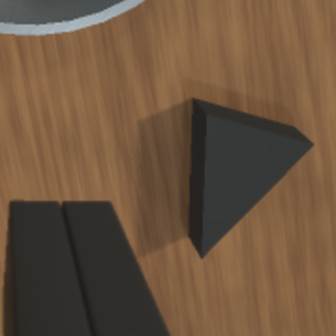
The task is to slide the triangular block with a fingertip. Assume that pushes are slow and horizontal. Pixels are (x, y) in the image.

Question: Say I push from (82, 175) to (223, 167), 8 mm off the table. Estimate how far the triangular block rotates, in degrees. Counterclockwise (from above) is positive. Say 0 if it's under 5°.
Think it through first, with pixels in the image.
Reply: In the image, it goes mostly right.
The center of mass is at (232, 164).
The push's line passes through the center of mass.
Pushing right, through the center of mass, slides it with almost no turn.
Answer: 0
